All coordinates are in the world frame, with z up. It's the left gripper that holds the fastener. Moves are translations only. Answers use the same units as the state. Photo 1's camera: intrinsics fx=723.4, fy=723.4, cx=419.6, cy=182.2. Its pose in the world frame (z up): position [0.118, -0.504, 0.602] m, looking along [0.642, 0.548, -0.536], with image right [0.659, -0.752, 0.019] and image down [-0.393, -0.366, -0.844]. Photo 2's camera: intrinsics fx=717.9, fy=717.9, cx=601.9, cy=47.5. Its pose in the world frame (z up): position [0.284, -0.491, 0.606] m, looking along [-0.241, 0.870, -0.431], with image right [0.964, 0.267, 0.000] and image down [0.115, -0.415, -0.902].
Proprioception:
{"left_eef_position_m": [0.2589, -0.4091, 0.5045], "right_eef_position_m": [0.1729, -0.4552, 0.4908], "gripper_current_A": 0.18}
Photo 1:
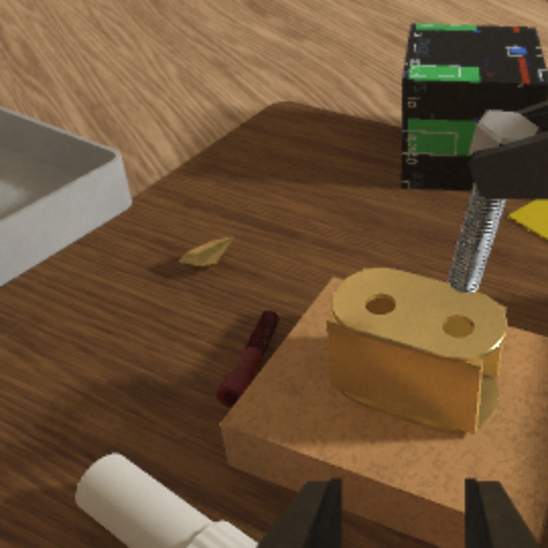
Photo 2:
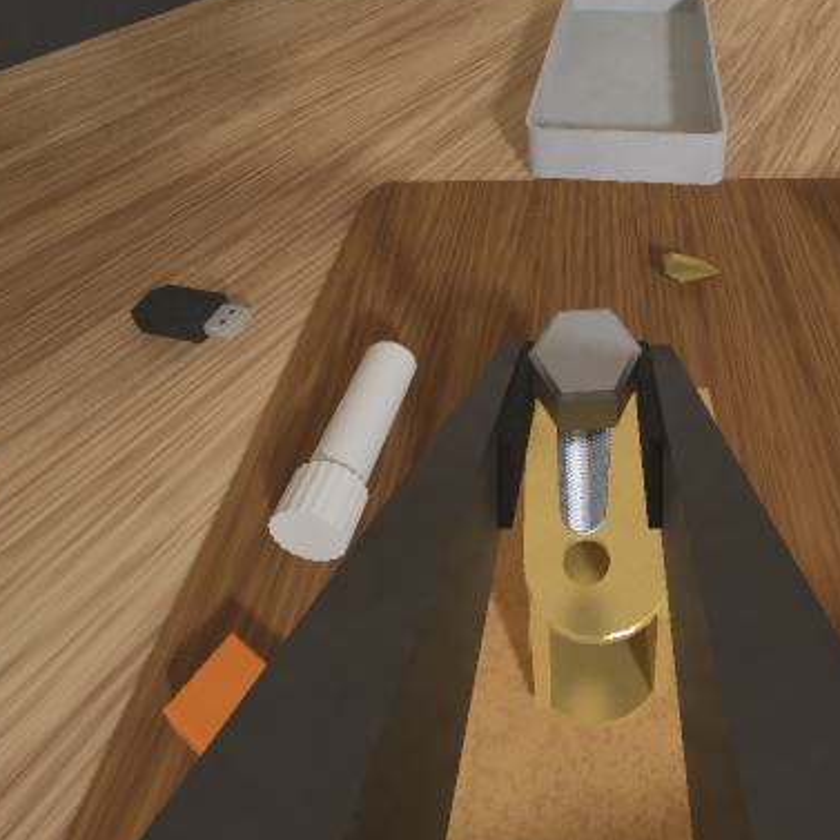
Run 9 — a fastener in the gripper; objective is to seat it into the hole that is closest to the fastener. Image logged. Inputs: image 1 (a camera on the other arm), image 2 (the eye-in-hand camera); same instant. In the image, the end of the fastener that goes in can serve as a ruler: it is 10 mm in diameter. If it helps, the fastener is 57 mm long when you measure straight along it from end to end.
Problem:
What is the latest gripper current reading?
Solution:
0.18 A
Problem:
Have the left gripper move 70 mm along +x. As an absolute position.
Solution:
[0.3289, -0.4091, 0.5045]
